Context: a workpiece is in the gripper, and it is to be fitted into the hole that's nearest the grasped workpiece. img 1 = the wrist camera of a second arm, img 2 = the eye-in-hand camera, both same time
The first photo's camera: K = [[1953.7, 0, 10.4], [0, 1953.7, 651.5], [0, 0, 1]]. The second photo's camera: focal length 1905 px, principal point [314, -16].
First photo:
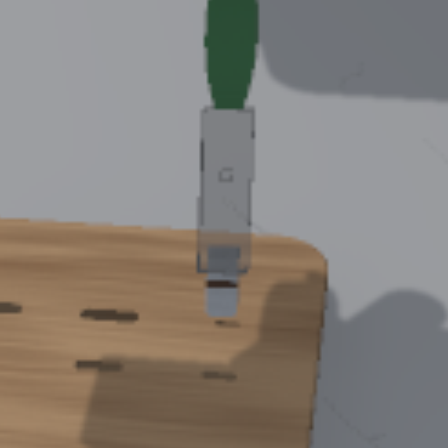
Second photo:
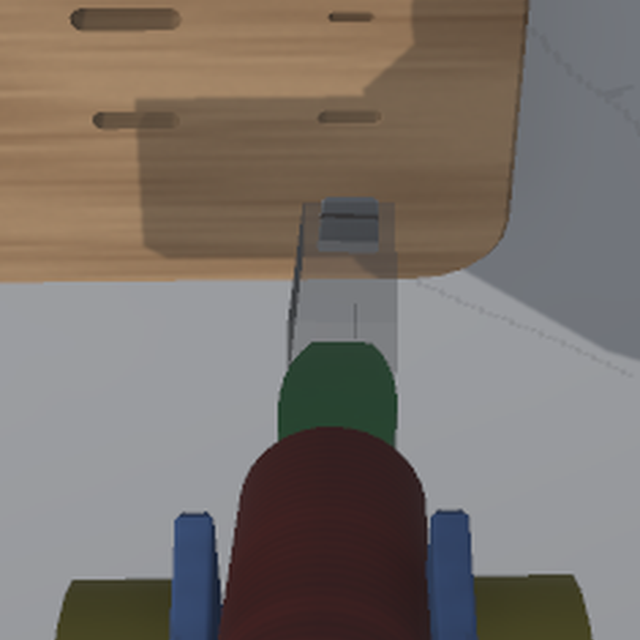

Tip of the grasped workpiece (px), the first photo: [221, 316]
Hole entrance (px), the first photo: [219, 375]
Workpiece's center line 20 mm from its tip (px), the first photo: [227, 143]
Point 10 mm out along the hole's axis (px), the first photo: [222, 310]
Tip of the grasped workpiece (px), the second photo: [350, 200]
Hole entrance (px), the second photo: [350, 118]
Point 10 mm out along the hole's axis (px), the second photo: [353, 230]
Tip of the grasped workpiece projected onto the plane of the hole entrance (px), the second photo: [348, 108]
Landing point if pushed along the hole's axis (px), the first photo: [219, 369]
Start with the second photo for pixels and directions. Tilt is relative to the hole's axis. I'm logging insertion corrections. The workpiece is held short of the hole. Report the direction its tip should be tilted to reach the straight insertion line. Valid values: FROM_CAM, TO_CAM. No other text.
TO_CAM
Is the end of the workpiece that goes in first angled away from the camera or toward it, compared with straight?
away
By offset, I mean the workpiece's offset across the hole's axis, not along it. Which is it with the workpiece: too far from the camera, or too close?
Too close to the camera, 1 mm.
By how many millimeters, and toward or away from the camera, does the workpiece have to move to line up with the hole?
1 mm away from the camera.
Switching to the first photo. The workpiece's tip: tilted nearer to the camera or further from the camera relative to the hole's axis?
Nearer
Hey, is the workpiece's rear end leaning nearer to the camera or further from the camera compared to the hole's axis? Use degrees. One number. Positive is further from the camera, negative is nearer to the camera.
30
